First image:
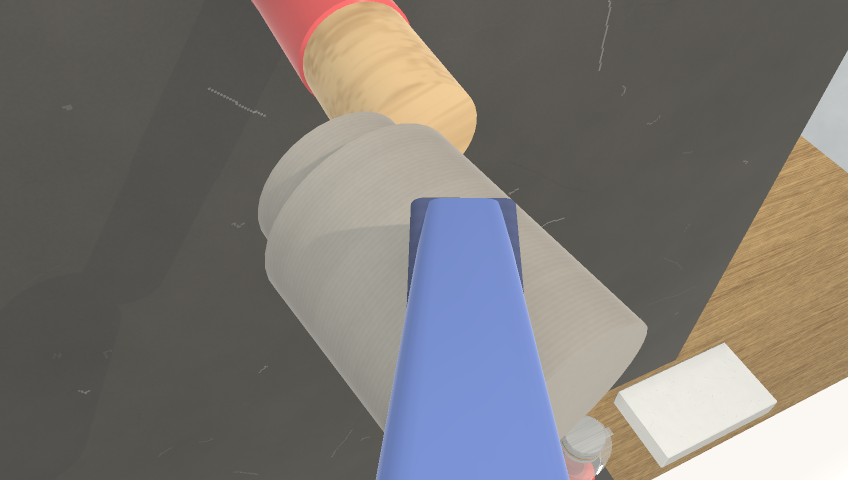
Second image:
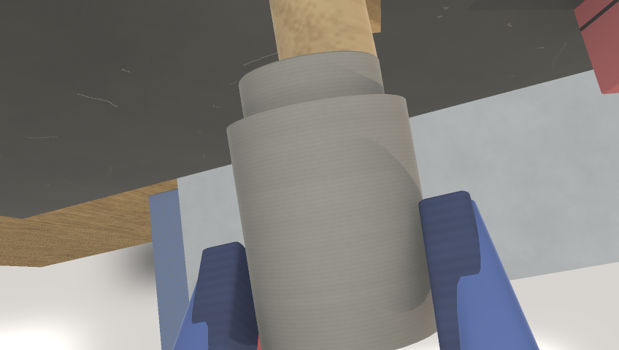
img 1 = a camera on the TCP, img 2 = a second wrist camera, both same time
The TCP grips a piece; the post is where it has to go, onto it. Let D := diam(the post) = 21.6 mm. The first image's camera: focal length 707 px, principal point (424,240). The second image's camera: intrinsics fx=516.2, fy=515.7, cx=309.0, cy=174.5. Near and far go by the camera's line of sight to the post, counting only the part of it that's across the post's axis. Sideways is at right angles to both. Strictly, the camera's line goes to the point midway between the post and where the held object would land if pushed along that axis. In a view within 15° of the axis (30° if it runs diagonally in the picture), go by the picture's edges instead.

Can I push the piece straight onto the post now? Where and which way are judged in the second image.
Not yet. Swing the piece's rear end 12 degrees nearer to the camera, pivoting on its leading end. Shift the piece 4.4 mm to the right and 15.7 mm further from the camera. Then push it straight on.
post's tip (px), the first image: (419,139)
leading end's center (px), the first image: (333,183)
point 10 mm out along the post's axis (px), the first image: (447,177)
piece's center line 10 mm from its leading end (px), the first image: (370,223)
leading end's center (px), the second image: (308,73)
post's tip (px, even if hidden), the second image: (333,88)
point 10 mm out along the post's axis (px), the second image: (341,130)
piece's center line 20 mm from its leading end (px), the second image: (326,177)
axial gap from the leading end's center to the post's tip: 2.9 mm
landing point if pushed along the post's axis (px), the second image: (306,59)
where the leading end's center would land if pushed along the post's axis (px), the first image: (326,171)
